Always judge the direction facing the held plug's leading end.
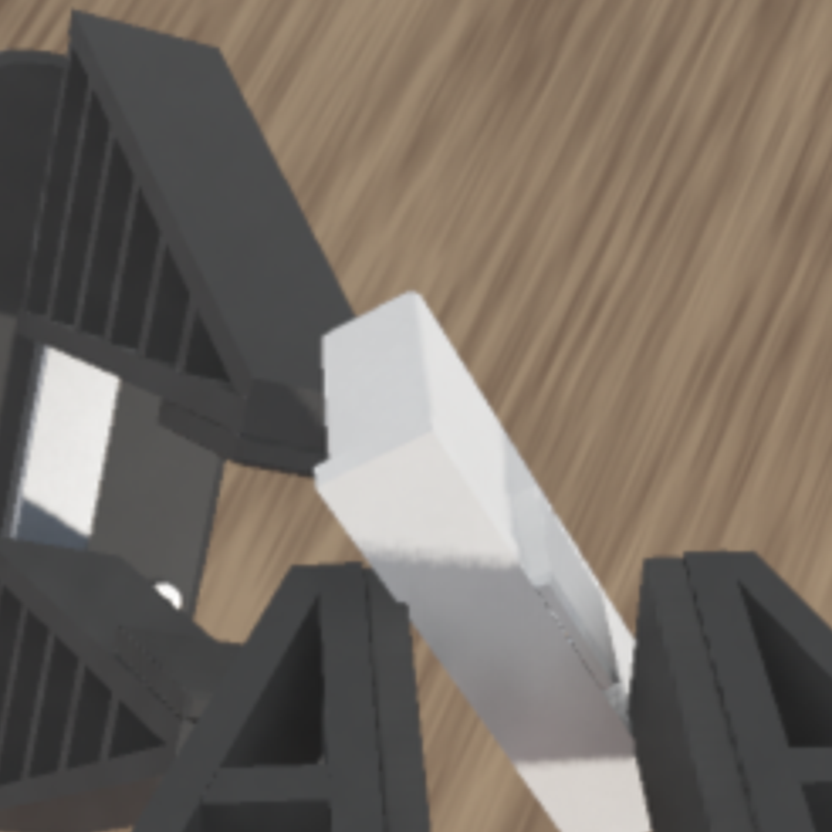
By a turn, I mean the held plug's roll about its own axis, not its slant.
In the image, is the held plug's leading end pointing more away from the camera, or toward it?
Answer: away

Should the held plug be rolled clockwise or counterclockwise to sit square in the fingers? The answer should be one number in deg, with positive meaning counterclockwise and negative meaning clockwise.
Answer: 29
